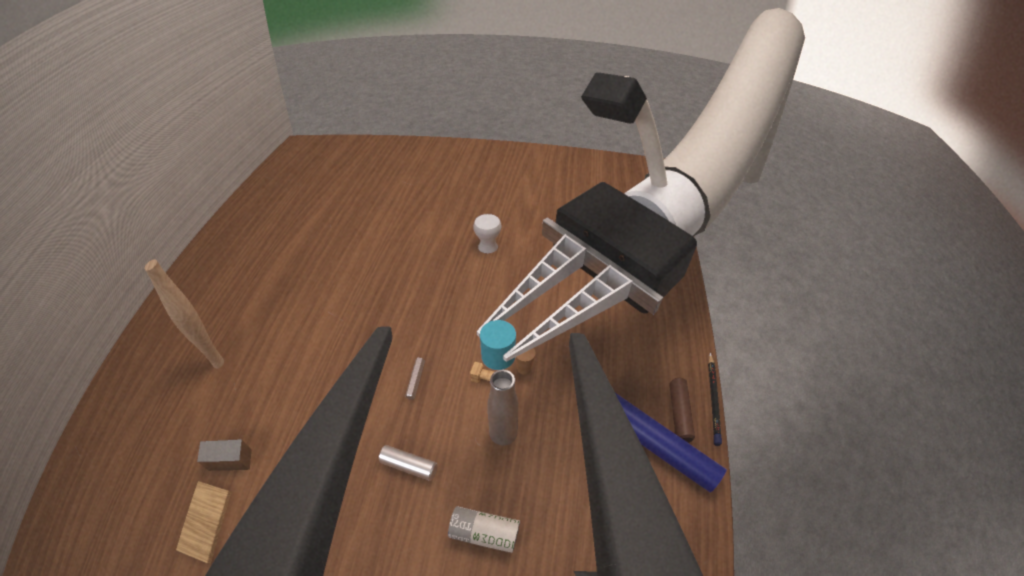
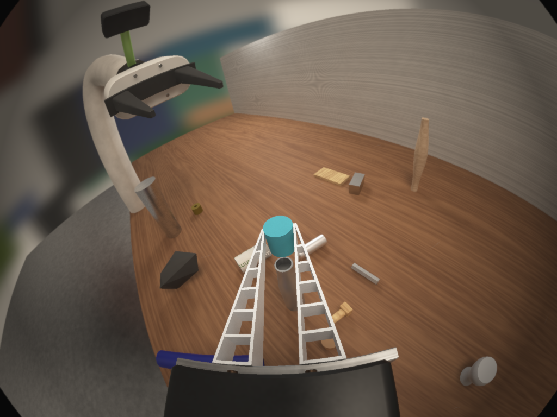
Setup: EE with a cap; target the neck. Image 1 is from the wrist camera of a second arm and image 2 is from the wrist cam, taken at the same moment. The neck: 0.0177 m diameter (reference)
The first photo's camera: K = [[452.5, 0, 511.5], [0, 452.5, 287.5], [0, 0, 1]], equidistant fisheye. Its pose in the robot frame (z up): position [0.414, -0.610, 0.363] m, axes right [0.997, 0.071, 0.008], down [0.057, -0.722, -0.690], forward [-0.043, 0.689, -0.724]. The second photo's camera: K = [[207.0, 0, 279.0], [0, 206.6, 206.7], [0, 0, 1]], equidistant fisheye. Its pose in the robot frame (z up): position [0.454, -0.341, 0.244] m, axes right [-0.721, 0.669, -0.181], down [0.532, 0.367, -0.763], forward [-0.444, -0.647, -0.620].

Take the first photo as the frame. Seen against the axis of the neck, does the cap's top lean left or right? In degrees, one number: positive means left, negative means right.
0
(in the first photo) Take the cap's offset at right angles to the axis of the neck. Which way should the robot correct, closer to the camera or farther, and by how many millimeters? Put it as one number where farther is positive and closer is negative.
-3 mm
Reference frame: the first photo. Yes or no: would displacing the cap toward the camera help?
Yes
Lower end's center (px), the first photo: x=498, y=356
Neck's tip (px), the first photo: x=502, y=379
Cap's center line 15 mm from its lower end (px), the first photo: x=498, y=342
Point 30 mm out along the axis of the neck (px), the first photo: x=502, y=355
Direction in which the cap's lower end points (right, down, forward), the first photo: [-0.01, 0.69, 0.72]
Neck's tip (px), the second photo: x=283, y=263
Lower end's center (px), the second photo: x=283, y=246
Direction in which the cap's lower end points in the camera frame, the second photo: [0.18, 0.76, 0.62]
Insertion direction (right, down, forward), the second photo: [0.18, 0.76, 0.62]
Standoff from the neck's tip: 25 mm
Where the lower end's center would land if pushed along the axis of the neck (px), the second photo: x=287, y=263
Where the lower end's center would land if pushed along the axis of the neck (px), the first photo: x=498, y=376
